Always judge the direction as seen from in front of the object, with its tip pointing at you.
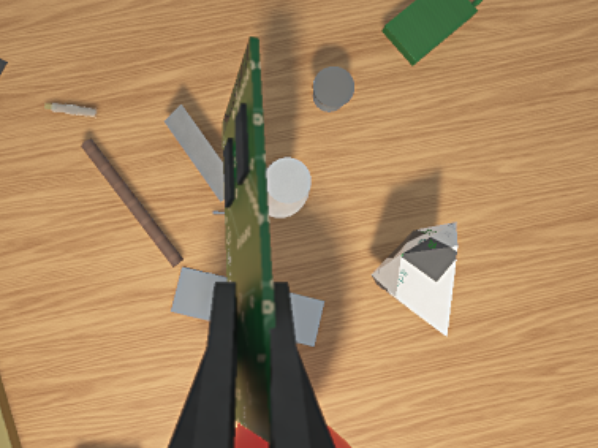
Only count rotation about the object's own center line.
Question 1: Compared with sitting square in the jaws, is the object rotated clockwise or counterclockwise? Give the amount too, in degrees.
12 degrees counterclockwise
